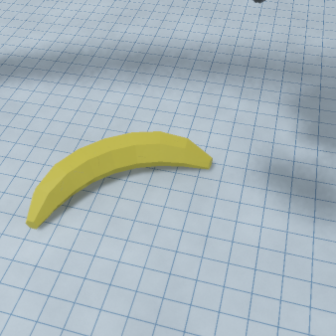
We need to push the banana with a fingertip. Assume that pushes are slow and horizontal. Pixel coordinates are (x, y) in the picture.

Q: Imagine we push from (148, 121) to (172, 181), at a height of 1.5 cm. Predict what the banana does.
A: It slides, and turns clockwise by about 40° (seen from above).
